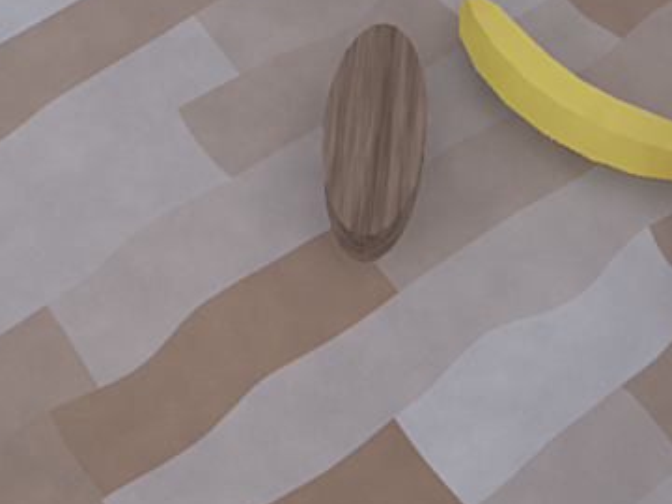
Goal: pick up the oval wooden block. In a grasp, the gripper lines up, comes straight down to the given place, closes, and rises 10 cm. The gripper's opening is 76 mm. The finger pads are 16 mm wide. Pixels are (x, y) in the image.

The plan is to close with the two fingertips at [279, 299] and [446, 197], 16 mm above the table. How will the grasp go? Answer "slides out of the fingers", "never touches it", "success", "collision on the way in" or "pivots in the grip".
slides out of the fingers
